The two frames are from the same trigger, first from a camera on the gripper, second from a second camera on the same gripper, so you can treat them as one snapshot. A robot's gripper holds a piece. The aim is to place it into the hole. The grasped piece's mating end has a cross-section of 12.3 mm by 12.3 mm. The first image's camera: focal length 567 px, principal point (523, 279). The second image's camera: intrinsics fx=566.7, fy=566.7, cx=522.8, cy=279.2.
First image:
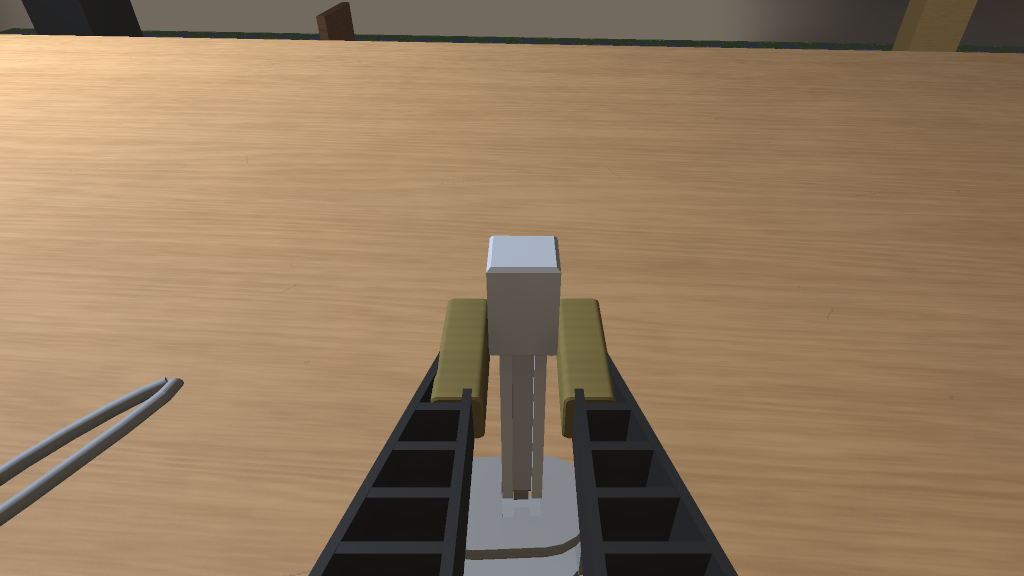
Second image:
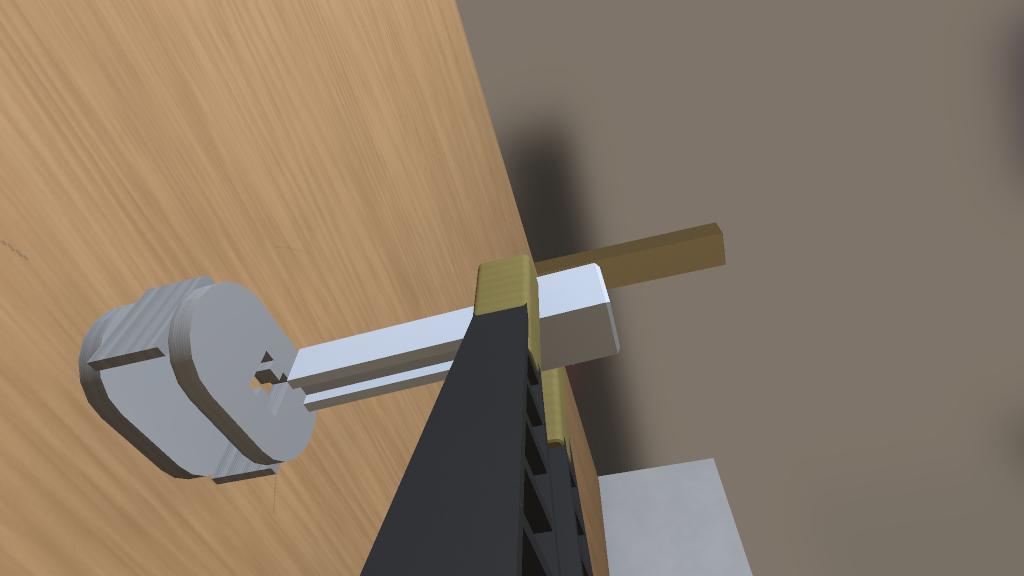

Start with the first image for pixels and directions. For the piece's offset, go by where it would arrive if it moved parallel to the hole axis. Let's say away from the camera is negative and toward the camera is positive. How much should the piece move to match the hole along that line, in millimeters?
-1.1 mm

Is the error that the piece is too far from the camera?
No

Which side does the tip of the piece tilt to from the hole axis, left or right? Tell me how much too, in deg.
0 deg

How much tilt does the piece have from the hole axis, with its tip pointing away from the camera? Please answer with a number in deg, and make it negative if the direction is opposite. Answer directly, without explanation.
-3
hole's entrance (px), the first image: (521, 498)
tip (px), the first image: (522, 482)
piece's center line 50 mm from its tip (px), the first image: (523, 362)
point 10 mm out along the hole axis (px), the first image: (521, 480)
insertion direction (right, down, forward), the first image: [0.00, 0.81, 0.58]
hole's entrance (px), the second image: (270, 383)
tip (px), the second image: (304, 380)
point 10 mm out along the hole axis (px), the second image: (303, 376)
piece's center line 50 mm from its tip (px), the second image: (479, 338)
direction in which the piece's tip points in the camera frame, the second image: [-0.97, 0.24, 0.10]
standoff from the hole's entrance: 10.5 mm
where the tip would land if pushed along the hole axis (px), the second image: (269, 387)
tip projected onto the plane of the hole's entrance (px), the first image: (522, 501)

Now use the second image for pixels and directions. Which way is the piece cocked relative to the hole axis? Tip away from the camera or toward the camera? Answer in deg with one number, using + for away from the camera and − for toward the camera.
-3

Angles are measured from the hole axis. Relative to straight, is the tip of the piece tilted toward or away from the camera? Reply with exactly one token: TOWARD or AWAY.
TOWARD
